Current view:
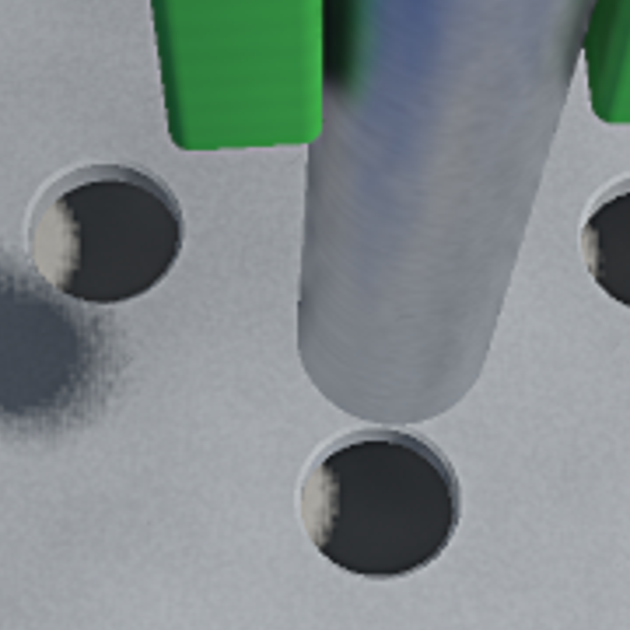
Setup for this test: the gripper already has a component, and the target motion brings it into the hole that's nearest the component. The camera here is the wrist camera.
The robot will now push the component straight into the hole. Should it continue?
Yes. It's lined up and straight, so guide it straight in.

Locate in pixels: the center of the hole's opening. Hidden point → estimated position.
[377, 499]

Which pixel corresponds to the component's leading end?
[392, 334]

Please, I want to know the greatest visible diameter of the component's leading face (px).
192

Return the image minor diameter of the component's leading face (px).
178

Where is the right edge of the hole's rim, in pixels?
[455, 506]

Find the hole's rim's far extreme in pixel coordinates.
[384, 426]

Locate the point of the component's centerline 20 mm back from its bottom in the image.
[412, 225]

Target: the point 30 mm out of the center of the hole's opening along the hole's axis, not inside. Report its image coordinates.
[387, 395]

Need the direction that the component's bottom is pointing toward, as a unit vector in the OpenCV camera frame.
[-0.05, 0.26, 0.96]

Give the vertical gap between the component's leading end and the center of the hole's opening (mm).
44

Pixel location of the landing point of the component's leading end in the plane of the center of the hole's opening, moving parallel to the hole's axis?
[377, 499]
